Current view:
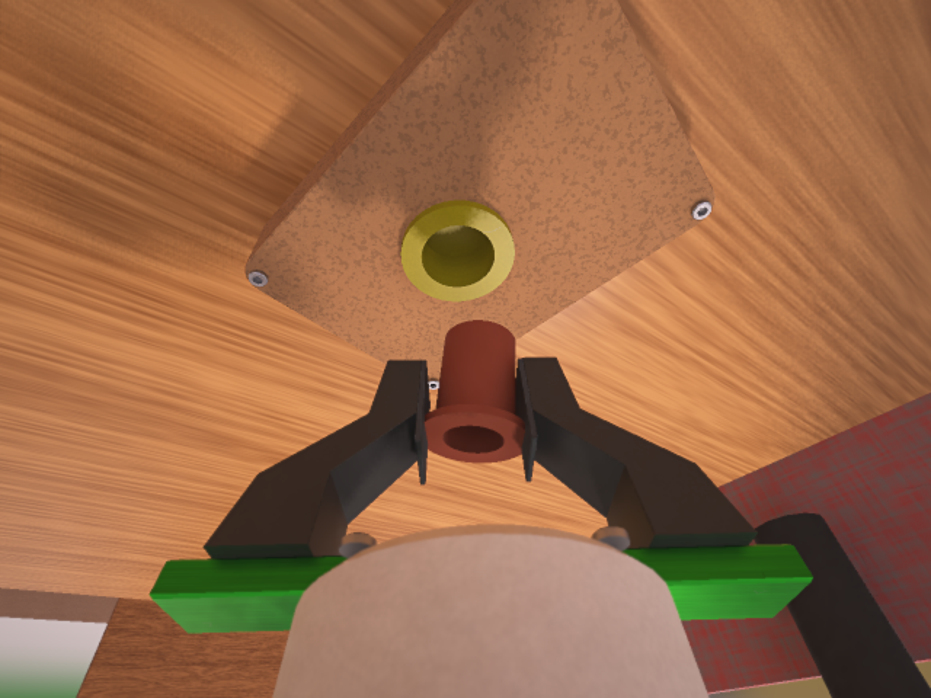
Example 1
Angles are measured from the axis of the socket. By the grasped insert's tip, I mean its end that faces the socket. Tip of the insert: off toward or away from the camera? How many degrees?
Toward, 5°
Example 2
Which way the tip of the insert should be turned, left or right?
It should be turned to the left.
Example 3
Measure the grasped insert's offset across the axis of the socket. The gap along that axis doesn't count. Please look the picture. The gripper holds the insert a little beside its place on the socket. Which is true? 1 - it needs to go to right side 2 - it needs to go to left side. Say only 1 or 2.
2
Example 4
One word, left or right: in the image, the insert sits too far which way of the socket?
right
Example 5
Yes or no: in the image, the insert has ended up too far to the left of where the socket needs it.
No
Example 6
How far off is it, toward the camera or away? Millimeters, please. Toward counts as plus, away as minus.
-5.8 mm
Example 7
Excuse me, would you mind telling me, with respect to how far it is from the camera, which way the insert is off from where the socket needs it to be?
Too far from the camera
